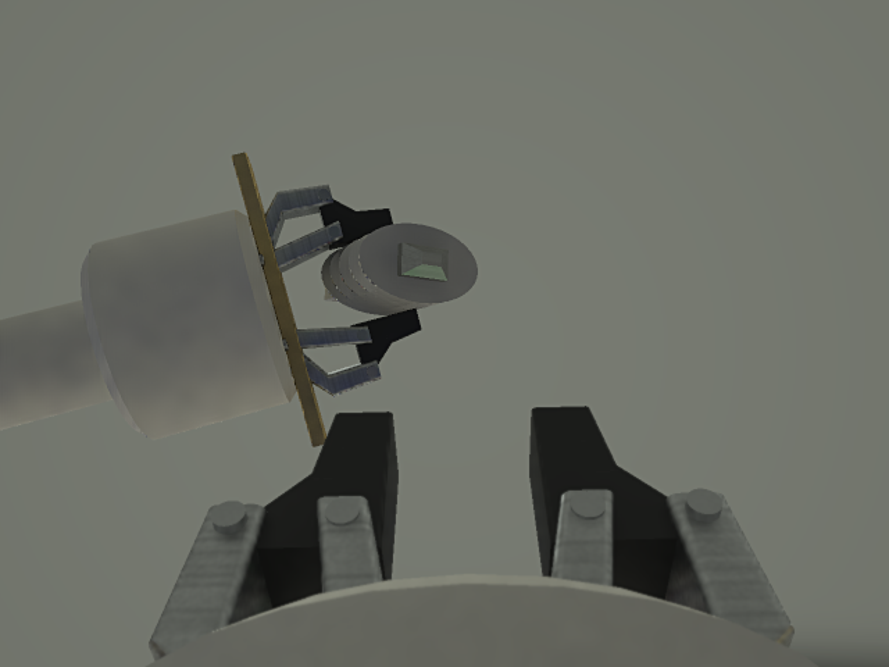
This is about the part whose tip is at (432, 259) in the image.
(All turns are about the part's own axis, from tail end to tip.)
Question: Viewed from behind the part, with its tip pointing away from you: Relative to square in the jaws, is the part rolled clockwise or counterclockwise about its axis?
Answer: Counterclockwise
